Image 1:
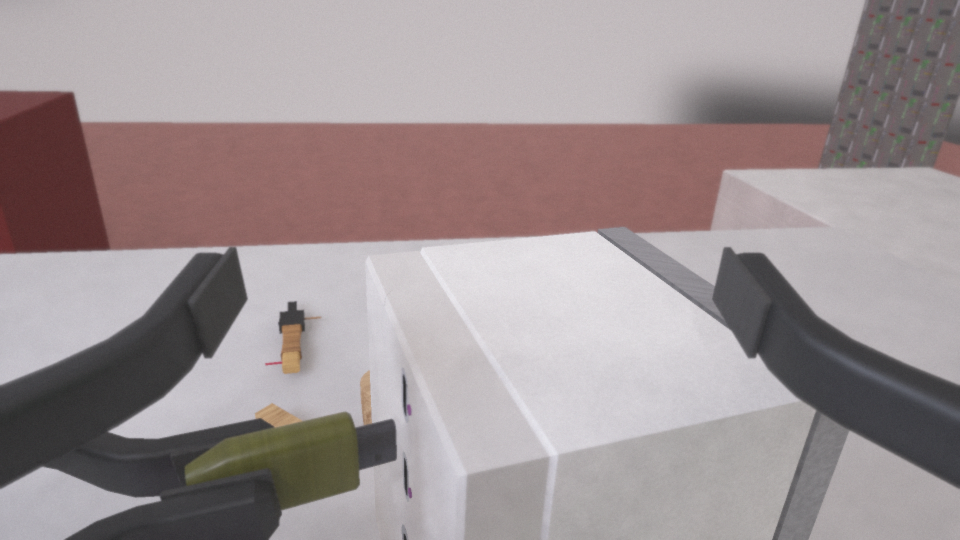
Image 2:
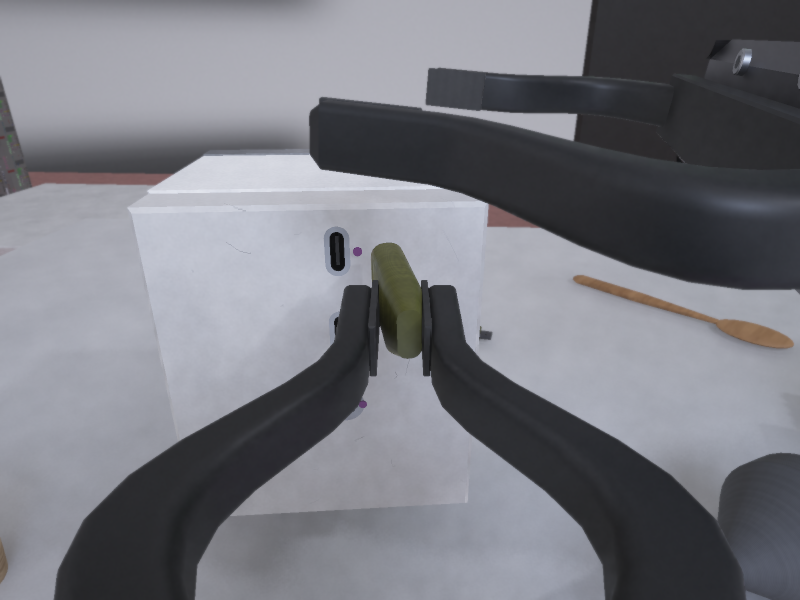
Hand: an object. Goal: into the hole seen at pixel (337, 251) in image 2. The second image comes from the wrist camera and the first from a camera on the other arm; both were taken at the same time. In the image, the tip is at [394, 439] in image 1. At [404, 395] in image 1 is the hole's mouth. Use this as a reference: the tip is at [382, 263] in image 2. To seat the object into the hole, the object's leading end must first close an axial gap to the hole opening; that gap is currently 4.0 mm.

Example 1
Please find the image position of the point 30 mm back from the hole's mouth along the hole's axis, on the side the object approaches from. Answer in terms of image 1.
[230, 425]

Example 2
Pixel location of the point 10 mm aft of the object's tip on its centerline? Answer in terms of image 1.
[336, 454]

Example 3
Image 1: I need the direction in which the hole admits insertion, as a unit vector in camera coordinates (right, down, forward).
[0.94, -0.10, 0.32]

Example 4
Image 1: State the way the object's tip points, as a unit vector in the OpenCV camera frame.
[0.91, -0.14, 0.39]

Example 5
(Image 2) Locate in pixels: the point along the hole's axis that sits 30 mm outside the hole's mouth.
[330, 312]

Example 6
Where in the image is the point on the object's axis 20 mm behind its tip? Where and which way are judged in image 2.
[397, 303]

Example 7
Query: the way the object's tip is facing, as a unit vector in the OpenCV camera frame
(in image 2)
[-0.16, -0.41, 0.90]

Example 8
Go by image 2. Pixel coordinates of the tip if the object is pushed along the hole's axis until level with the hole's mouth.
[382, 257]

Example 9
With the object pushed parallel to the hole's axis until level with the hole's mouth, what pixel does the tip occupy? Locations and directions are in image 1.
[417, 435]

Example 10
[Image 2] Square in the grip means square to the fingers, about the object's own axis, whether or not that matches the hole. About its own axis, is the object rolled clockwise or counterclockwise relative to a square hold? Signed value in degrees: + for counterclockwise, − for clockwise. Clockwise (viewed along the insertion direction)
+2

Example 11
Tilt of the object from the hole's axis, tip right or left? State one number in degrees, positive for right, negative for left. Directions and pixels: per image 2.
-5

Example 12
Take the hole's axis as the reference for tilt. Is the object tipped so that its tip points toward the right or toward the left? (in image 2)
Its tip points toward the left.

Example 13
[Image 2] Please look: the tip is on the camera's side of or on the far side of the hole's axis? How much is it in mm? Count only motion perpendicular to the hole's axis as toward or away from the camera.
1.3 mm to the far side

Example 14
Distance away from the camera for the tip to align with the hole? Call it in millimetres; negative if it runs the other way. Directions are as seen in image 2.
-1.3

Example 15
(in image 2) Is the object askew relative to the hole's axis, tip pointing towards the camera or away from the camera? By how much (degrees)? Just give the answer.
0°

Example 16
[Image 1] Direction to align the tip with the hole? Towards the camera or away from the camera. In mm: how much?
6.5 mm away

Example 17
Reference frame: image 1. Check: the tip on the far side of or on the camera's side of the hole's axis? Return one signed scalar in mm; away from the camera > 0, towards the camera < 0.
-6.5

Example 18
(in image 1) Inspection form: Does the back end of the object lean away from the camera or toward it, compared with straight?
The back end leans 4° toward the camera.

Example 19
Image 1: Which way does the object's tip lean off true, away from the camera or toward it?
Away
